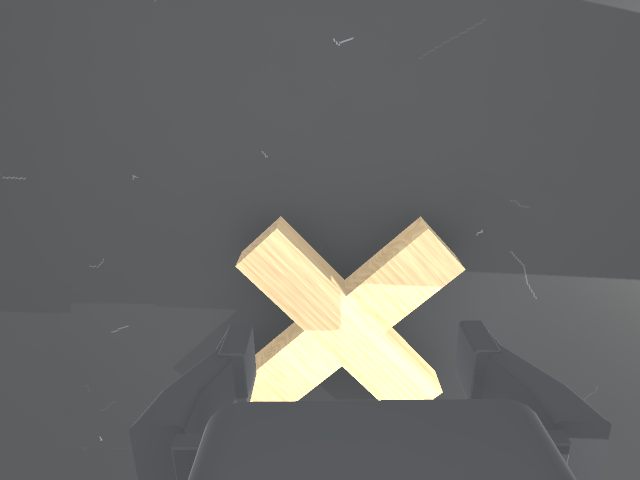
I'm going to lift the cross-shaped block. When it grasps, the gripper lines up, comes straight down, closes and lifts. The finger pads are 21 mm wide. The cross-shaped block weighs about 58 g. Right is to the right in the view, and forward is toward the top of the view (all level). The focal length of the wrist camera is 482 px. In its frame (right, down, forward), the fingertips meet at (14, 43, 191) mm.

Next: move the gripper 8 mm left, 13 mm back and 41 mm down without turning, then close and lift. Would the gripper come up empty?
No

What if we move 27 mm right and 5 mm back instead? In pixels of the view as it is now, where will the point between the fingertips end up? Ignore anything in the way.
(421, 360)

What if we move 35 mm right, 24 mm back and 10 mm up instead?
(445, 414)

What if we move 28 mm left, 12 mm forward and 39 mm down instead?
(291, 279)

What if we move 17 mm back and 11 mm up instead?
(356, 402)

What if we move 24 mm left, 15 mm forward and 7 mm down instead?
(295, 307)
